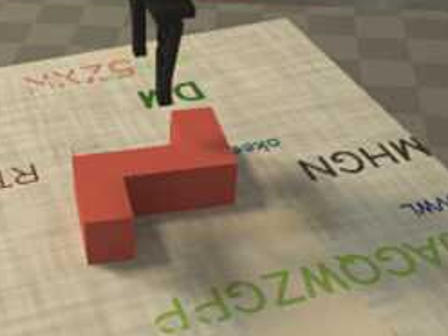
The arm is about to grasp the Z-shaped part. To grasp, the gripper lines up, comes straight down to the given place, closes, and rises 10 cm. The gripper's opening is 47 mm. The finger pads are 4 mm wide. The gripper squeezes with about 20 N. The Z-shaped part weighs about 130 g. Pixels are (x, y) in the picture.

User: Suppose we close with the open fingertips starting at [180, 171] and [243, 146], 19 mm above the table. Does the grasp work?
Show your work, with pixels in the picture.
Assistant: Way in: a finger hits the Z-shaped part at [167, 158].
Answer: No.
